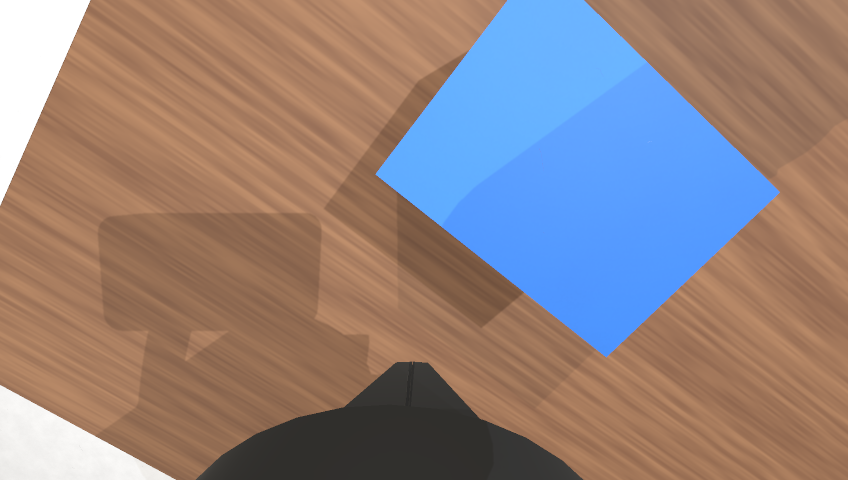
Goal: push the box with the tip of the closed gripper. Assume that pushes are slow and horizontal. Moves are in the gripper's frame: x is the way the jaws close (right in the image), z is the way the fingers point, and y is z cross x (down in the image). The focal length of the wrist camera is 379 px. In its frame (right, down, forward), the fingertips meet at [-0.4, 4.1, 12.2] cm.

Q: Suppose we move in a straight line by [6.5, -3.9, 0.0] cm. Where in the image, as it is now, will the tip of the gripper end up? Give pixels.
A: [632, 253]

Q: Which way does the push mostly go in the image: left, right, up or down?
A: right

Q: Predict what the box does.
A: It slides, and turns counterclockwise by about 35° (seen from above).

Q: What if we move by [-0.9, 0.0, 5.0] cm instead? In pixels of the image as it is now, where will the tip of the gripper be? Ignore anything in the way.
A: [396, 302]

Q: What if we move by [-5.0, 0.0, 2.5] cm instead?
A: [285, 327]

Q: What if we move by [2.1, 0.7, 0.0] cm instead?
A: [478, 387]
